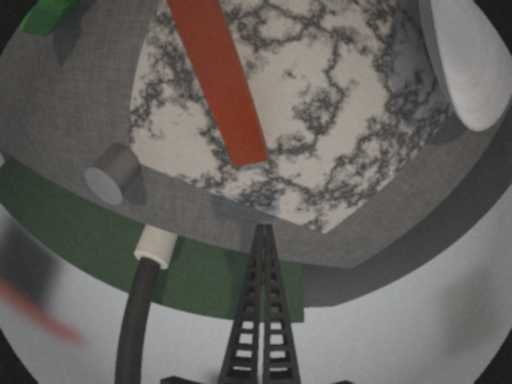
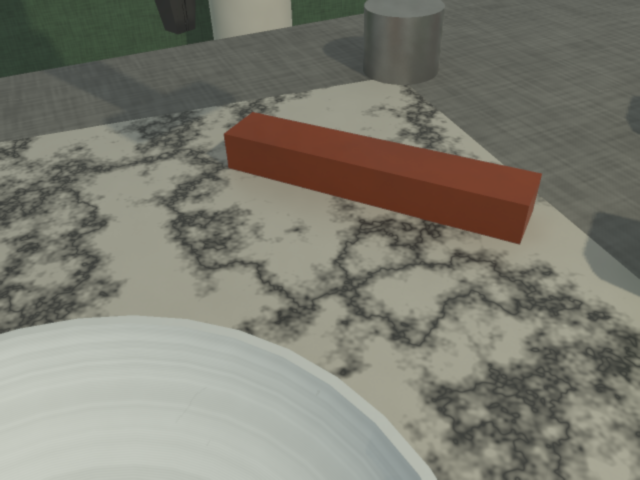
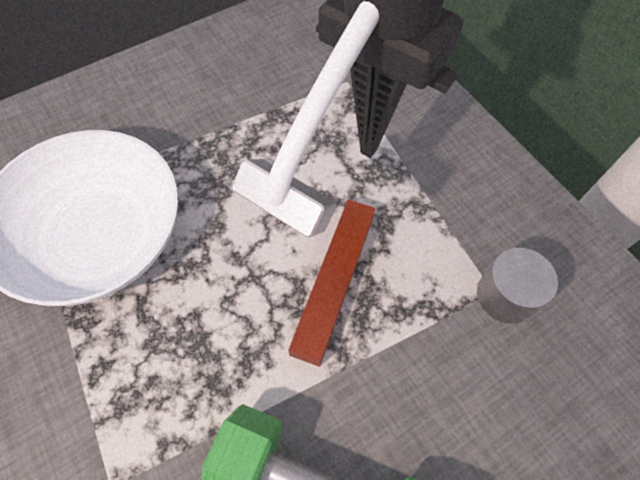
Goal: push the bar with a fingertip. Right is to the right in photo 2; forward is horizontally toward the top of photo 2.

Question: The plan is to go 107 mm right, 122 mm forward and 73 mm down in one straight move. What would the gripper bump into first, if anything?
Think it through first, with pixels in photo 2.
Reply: Path of the gripper's tip: (180, 29) to (368, 69)
Height above the table: 71 mm to -1 mm
After 152 mm, a finger hits the steel cylinder at (368, 10).
Answer: The steel cylinder
